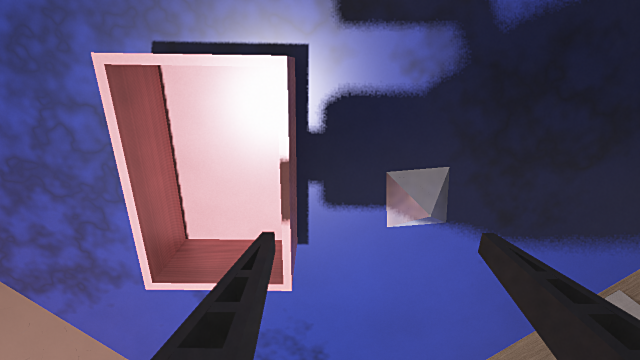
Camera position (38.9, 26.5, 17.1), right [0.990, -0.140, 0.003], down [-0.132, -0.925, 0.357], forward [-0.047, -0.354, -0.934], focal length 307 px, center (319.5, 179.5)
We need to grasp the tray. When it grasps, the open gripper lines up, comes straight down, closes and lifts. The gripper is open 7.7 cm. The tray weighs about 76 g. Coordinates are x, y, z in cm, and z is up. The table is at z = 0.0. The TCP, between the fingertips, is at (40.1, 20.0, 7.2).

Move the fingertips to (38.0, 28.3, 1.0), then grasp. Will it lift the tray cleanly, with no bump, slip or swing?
No
